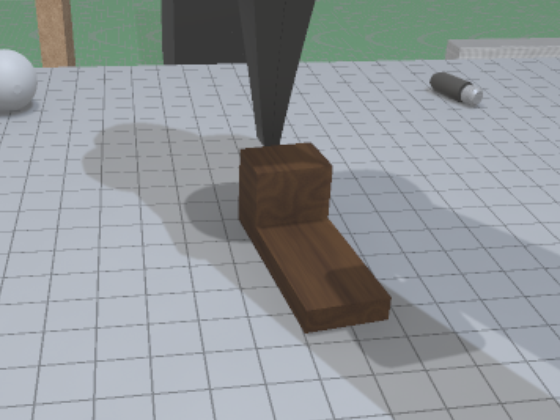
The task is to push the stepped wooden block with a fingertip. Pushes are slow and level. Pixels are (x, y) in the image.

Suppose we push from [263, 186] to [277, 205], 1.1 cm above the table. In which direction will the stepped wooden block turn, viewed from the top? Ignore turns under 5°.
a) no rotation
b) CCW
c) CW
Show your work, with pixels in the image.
In the image, it goes mostly down.
The center of mass is at [296, 223]. Projected to the push's height, it's at [295, 231].
The push's line passes through the center of mass.
Pushing down, through the center of mass, slides it with almost no turn.
Answer: a
